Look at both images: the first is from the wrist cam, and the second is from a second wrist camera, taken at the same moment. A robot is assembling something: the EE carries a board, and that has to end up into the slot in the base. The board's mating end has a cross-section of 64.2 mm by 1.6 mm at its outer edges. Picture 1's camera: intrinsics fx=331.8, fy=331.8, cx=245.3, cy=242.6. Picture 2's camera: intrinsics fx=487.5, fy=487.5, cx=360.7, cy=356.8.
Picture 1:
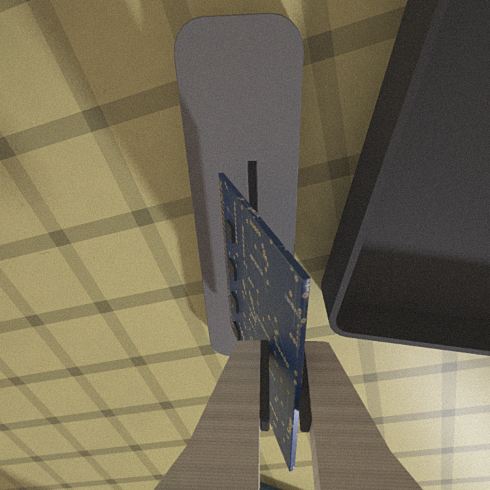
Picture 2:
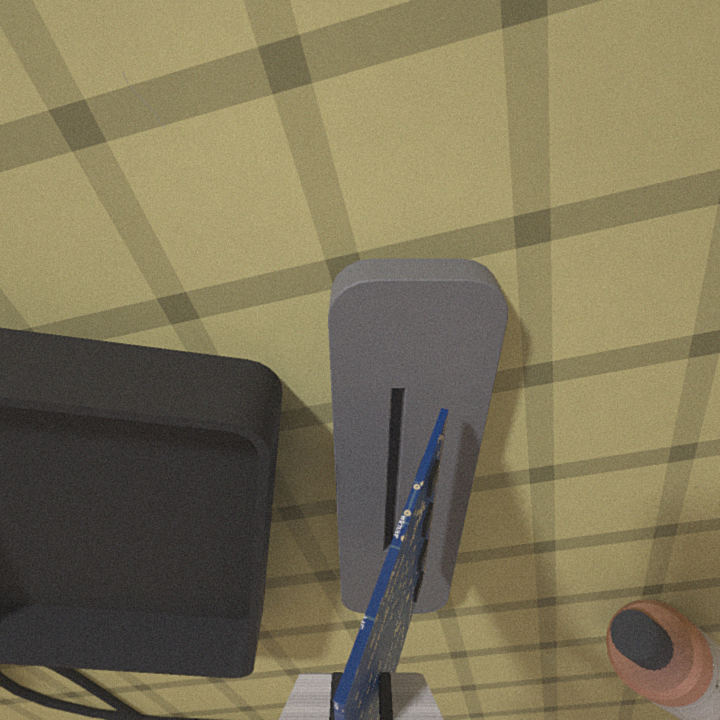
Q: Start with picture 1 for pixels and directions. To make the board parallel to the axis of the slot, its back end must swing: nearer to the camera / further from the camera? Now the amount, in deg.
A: Further, 2 degrees
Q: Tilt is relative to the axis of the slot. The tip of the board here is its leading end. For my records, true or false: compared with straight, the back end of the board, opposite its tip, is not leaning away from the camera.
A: True
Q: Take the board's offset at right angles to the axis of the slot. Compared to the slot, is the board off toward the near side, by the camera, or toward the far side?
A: Toward the far side, 2.1 mm.
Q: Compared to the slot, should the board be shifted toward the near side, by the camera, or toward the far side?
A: Toward the near side, 2.1 mm.
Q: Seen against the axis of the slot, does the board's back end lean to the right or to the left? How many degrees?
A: Right, 21 degrees
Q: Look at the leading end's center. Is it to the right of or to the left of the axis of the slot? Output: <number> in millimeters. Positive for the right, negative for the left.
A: -9.3
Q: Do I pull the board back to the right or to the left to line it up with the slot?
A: right
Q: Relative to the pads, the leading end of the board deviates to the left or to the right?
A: Left
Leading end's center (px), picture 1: [227, 258]
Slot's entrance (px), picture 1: [253, 246]
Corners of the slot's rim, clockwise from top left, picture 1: [247, 161], [256, 160], [259, 312], [252, 312]
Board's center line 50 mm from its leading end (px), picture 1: [282, 366]
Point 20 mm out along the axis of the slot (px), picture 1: [252, 278]
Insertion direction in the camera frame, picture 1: [0.05, -0.51, 0.86]
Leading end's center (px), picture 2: [432, 502]
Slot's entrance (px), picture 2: [393, 482]
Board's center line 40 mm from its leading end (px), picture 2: [380, 662]
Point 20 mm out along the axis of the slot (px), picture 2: [397, 551]
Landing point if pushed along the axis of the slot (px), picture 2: [429, 480]
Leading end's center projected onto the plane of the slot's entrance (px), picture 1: [228, 248]
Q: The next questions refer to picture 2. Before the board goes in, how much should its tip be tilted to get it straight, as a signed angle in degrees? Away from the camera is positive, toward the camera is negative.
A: -3°
